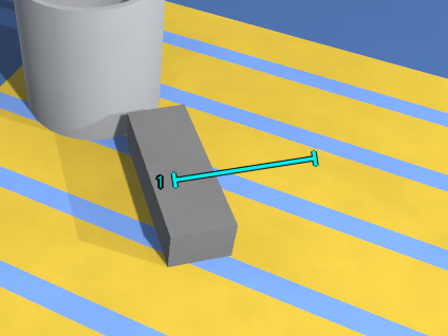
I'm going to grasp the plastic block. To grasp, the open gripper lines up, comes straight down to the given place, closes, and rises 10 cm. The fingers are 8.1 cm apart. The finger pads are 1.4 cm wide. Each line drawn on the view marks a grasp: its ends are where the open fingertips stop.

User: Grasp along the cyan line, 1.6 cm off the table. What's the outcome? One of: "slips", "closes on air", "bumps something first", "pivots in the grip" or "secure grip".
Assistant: bumps something first
